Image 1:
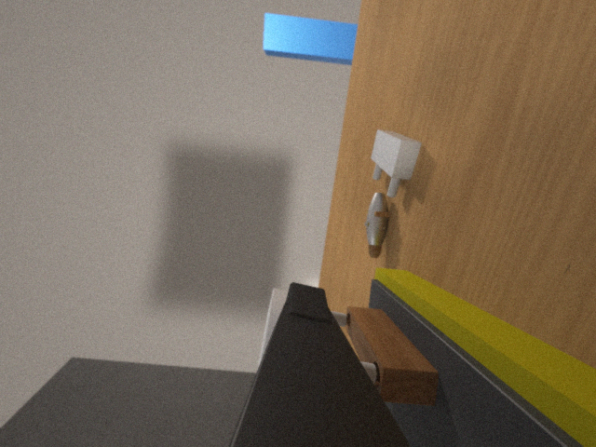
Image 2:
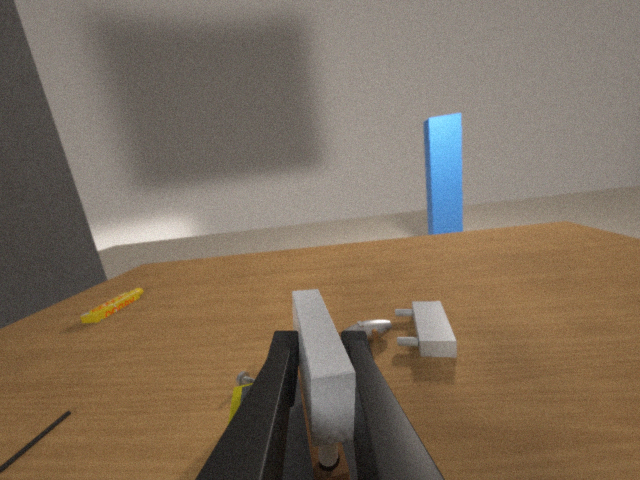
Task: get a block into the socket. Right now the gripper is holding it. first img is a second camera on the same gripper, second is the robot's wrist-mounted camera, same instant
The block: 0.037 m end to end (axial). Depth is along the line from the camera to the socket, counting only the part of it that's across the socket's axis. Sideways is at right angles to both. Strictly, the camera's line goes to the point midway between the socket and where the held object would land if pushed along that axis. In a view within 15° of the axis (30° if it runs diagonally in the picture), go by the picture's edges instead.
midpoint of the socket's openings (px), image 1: (359, 342)
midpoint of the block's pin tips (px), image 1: (357, 342)
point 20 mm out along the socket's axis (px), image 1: (309, 337)
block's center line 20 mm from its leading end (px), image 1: (308, 332)
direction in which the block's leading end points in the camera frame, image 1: [0.97, 0.22, 0.05]
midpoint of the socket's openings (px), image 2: (317, 409)
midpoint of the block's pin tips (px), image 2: (316, 407)
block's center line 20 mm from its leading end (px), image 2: (316, 362)
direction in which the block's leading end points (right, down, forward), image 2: [0.01, 0.97, 0.23]
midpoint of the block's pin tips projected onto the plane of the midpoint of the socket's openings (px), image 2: (317, 409)
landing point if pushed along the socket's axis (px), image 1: (359, 342)

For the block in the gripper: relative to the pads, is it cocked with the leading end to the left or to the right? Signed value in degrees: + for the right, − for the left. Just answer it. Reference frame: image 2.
1

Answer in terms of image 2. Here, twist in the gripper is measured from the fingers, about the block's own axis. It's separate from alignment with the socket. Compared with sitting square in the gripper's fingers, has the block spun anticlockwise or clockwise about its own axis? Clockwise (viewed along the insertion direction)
anticlockwise

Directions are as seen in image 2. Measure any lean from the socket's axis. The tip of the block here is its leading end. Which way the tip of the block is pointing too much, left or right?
It points too much to the left.

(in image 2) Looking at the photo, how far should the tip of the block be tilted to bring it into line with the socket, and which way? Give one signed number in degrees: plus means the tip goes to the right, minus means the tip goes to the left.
7°
